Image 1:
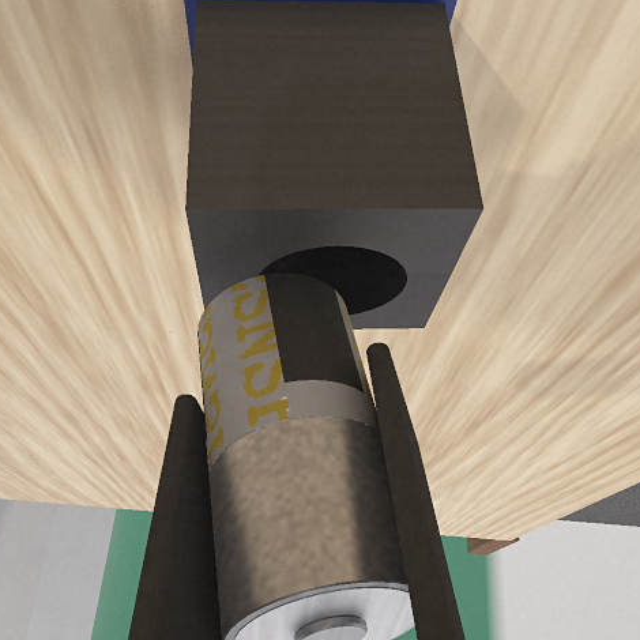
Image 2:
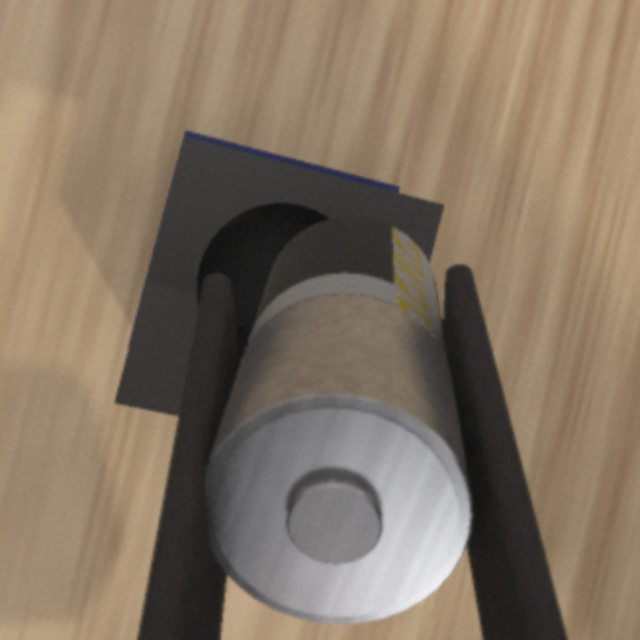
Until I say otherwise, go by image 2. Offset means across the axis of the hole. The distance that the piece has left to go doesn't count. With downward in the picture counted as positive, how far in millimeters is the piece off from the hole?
+1 mm
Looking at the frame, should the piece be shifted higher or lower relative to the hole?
Higher
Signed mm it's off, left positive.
-10 mm
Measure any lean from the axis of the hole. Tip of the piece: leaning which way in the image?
Right
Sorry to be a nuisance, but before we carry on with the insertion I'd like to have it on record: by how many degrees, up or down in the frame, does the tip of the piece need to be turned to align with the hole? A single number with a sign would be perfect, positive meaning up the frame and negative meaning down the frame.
-15°
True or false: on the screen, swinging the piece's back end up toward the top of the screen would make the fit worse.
False
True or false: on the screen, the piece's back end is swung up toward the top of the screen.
False
